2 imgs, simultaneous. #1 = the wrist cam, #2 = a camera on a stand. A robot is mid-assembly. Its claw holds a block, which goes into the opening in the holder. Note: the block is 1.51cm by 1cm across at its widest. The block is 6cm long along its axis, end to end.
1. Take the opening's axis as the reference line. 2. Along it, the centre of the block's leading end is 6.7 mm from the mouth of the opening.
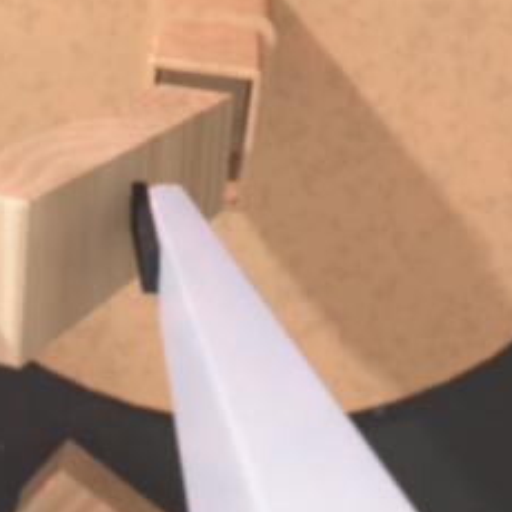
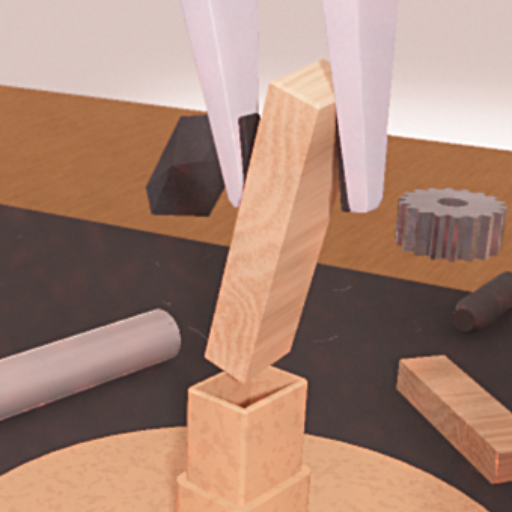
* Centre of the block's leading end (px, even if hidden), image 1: (193, 145)
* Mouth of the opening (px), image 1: (197, 136)
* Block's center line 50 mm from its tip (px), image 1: (21, 245)
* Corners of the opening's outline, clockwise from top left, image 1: (156, 67), (253, 79), (237, 205), (142, 192)
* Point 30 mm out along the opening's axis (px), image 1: (187, 229)
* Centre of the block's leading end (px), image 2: (247, 356)
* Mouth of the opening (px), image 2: (248, 383)
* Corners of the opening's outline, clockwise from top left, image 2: (194, 388), (251, 361), (301, 379), (244, 408)
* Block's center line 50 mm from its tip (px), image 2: (306, 134)
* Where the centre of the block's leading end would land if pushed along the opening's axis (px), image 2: (245, 386)
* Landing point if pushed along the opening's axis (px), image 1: (195, 127)

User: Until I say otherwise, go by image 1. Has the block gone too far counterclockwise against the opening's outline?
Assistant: Yes

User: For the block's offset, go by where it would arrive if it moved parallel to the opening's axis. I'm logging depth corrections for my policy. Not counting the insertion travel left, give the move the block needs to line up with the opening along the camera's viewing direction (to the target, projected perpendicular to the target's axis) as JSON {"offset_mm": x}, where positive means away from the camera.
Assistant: {"offset_mm": 1.2}

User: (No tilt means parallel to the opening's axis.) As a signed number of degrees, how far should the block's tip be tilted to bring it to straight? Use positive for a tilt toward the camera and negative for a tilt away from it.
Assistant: +7°

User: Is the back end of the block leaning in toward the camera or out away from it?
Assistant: toward

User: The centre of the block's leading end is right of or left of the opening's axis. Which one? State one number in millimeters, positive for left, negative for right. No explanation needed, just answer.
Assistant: 0.4

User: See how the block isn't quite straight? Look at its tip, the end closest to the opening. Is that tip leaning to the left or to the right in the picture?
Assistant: Right
